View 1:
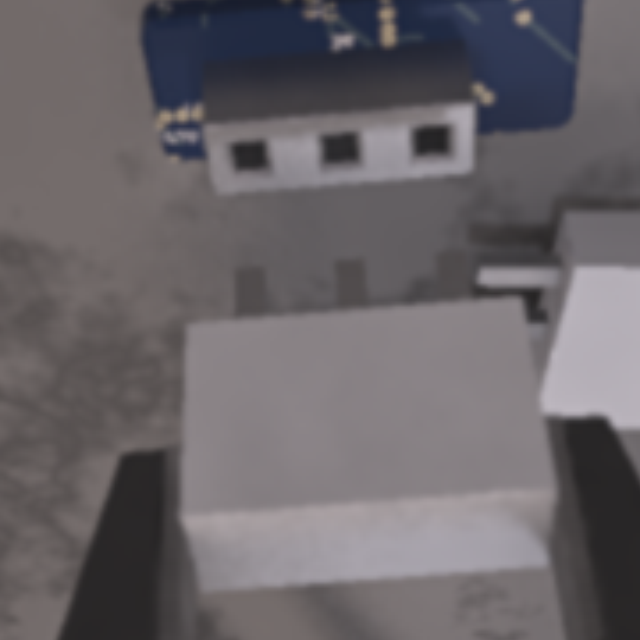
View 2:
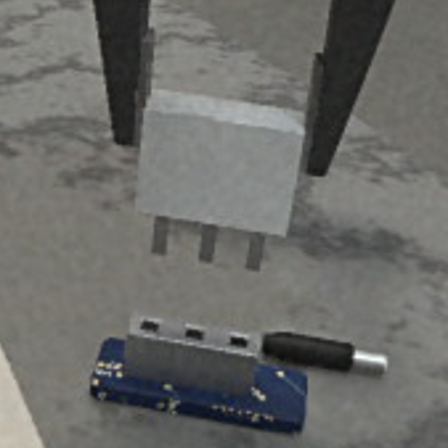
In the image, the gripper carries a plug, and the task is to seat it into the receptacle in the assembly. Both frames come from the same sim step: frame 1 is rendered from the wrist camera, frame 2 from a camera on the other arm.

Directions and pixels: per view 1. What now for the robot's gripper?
It's lined up and straight, so slide it straight in.
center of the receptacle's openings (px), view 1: (341, 151)
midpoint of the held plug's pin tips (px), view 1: (350, 270)
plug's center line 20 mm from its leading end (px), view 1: (359, 392)
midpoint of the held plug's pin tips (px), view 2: (205, 258)
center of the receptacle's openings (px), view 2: (194, 332)
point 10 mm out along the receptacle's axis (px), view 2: (199, 300)
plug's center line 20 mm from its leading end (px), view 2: (215, 188)
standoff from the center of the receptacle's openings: 23 mm
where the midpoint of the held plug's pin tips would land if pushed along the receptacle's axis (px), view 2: (194, 331)
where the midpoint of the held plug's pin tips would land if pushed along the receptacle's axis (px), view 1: (341, 151)
